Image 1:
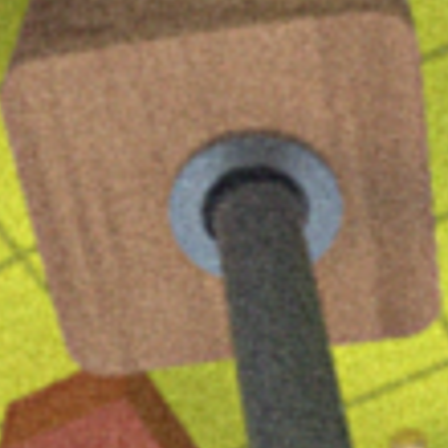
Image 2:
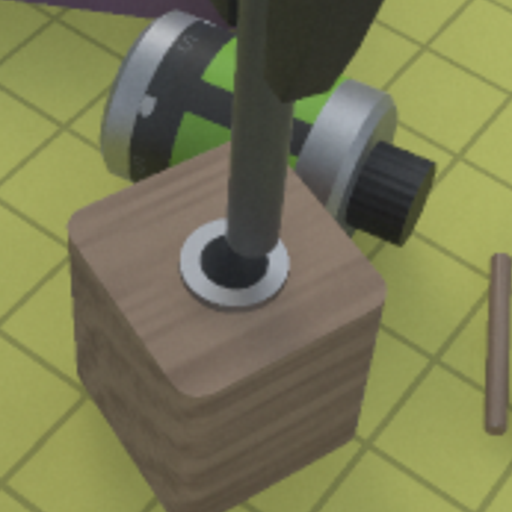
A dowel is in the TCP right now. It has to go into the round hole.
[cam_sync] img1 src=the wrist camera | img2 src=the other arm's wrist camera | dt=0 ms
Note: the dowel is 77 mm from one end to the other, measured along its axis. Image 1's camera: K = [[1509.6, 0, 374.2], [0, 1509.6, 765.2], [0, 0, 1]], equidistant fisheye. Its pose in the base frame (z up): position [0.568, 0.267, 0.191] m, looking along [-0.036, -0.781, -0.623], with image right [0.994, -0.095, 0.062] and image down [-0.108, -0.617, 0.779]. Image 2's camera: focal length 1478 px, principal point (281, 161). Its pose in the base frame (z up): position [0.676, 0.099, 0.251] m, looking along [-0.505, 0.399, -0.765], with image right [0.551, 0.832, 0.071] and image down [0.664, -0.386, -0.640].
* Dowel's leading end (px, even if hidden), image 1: (256, 215)
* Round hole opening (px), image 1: (255, 212)
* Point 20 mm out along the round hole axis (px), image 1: (255, 315)
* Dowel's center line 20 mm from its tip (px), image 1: (278, 332)
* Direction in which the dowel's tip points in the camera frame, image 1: [-0.16, -0.81, 0.57]
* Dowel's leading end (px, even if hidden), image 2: (252, 236)
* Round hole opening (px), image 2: (234, 261)
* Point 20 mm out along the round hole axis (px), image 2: (240, 187)
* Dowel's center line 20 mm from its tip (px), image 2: (257, 171)
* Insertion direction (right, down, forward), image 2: [-0.07, 0.64, 0.76]
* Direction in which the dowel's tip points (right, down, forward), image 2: [-0.06, 0.55, 0.84]
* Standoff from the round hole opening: 5.7 mm
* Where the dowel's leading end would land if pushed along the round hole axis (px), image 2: (250, 256)
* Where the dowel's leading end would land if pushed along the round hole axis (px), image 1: (256, 188)
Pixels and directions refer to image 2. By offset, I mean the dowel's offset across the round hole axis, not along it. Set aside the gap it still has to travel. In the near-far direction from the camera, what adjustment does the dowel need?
Move it nearer the camera.
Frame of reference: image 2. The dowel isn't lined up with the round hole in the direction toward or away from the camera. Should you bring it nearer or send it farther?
Nearer
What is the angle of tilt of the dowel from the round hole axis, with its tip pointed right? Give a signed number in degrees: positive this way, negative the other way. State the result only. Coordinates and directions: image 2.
0
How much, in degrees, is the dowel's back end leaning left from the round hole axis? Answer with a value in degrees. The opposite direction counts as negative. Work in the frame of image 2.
0
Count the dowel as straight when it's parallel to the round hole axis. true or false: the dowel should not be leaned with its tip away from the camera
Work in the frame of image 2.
true
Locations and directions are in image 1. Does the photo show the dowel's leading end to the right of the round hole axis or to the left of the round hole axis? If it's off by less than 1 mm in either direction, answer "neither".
neither
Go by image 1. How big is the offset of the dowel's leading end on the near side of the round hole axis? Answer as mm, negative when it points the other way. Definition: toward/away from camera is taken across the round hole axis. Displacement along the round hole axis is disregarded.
2.9
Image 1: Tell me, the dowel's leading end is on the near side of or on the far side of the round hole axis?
Near side
